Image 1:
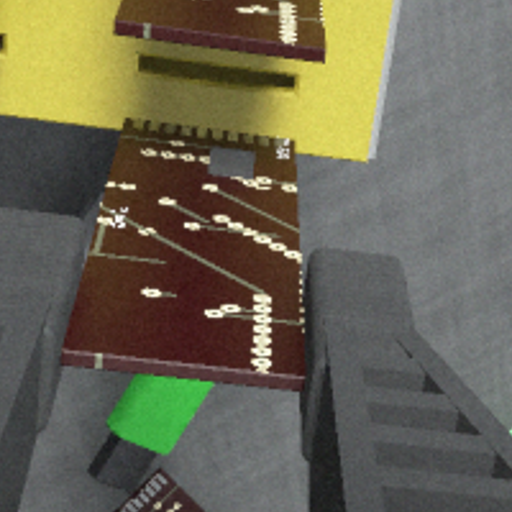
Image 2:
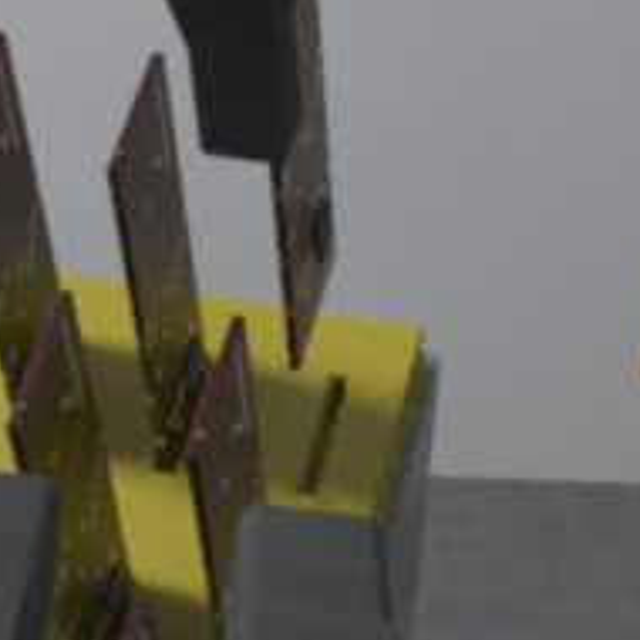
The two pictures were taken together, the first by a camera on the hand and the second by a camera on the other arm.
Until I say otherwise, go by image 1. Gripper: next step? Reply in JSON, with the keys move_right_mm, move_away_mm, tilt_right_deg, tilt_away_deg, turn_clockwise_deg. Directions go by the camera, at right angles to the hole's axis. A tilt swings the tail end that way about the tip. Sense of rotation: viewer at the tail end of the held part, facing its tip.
{"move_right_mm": 0.0, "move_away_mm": 0.1, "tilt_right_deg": 0, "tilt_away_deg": 0, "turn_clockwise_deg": 0}
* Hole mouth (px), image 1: [217, 75]
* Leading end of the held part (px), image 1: [210, 134]
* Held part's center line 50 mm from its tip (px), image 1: [192, 293]
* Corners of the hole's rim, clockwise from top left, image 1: [138, 56], [296, 77], [294, 94], [137, 72]
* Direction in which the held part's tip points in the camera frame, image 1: [-0.06, -0.43, 0.90]
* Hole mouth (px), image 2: [323, 432]
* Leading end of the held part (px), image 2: [313, 312]
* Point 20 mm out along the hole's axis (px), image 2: [316, 344]
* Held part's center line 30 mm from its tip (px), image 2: [300, 155]
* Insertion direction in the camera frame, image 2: [0.02, 0.55, 0.84]
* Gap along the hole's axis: 26.9 mm
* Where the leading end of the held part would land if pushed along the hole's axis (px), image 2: [322, 432]
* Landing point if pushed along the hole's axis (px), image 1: [217, 74]
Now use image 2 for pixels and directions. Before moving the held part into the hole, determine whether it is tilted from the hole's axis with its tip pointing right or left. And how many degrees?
0°
